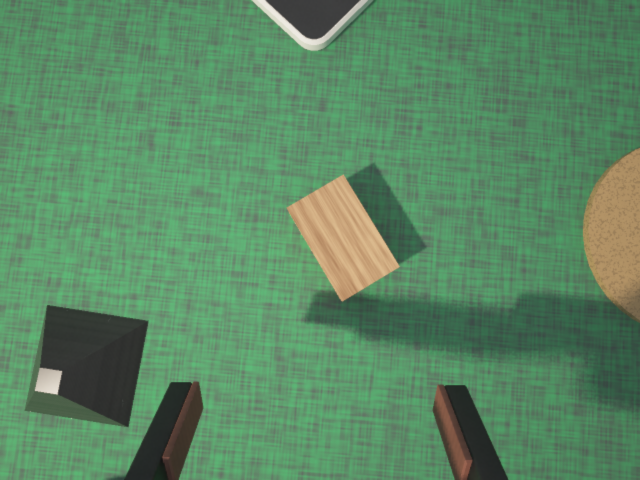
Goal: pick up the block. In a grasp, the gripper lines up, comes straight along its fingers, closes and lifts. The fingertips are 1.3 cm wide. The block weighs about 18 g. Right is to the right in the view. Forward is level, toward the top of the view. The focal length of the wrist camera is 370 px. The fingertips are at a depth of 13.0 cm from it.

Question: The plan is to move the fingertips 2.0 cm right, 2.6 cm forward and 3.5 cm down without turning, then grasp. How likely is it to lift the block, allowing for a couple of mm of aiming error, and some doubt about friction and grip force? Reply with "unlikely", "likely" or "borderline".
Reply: unlikely
